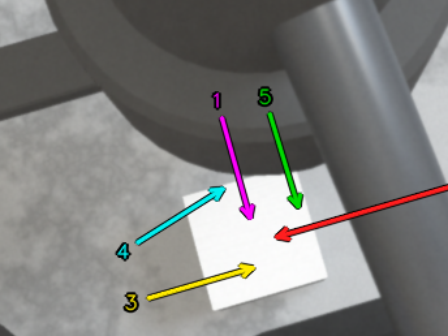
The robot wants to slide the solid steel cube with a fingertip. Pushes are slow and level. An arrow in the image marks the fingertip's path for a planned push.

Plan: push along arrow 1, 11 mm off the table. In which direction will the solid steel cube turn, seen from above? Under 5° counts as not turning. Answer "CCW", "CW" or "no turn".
no turn
